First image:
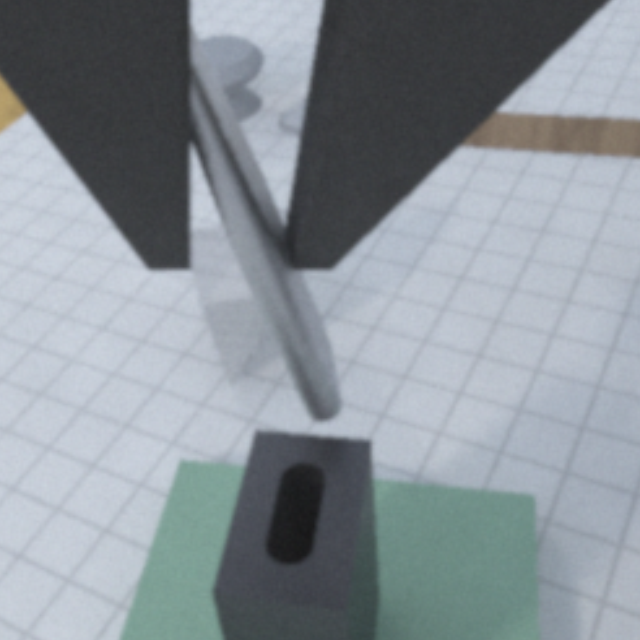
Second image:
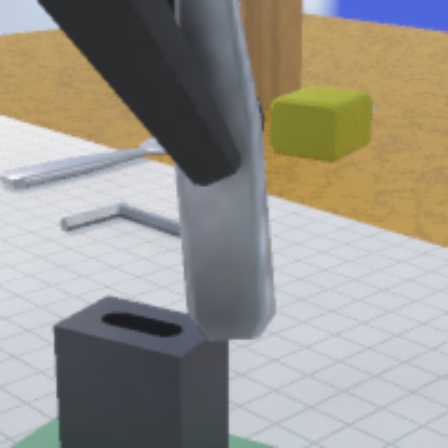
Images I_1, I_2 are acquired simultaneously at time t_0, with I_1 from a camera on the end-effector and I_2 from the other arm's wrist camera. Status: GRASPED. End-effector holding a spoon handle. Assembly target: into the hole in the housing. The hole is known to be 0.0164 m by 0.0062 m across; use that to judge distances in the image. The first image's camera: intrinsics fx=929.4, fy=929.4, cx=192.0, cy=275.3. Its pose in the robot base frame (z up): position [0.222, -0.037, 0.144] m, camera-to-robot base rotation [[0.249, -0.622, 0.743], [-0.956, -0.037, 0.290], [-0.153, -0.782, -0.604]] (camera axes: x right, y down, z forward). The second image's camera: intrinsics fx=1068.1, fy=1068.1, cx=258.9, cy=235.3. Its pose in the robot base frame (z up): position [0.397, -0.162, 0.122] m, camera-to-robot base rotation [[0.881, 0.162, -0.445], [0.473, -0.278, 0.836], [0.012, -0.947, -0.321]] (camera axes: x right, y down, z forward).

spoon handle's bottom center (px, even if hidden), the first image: [325, 393]
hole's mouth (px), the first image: [296, 511]
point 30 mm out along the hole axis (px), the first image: [273, 340]
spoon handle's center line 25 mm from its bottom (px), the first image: [277, 280]
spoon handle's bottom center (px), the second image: [233, 338]
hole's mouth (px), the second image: [141, 324]
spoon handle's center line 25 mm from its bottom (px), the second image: [221, 191]
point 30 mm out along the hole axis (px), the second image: [137, 161]
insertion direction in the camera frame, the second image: [-0.01, 0.95, 0.32]
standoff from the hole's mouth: 2.1 mm
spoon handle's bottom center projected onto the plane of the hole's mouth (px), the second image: [233, 349]
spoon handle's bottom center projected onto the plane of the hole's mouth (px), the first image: [326, 403]
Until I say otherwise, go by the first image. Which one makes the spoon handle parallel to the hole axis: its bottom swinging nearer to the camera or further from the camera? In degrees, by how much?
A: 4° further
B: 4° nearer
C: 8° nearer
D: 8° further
C
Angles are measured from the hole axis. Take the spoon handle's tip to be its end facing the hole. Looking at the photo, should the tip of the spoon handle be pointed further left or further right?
It should be pointed further left.
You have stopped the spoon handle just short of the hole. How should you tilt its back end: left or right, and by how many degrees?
Right, 11°
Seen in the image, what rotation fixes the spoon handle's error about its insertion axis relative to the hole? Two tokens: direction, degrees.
clockwise 15
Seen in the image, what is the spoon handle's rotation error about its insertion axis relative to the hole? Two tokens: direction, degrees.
anticlockwise 15
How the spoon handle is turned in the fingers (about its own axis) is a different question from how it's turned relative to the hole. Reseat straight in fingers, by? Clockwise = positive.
+3°
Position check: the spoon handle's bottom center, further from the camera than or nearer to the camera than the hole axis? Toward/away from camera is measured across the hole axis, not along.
further
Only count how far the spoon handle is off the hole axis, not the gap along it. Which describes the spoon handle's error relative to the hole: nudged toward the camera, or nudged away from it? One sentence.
It's nudged away from the camera.
